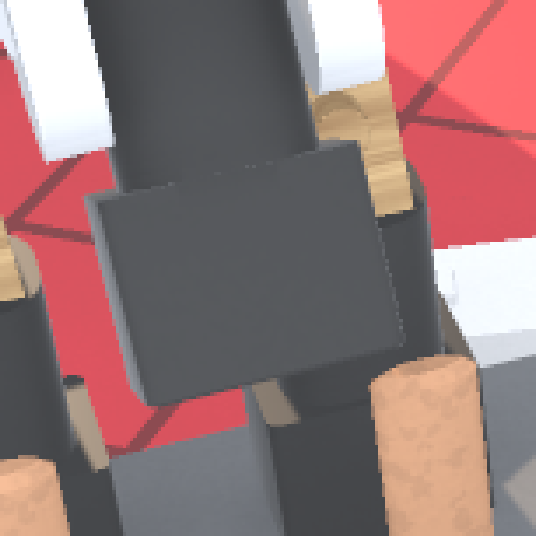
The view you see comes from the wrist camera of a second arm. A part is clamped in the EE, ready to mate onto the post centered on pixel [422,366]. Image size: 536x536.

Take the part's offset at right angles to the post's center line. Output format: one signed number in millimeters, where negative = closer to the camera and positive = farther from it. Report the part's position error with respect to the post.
-4.4
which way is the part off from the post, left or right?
left
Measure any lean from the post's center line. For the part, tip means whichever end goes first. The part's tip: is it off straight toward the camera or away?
Toward, by 29°.
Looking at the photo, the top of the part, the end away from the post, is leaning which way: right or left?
left
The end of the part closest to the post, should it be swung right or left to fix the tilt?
It should be swung left.
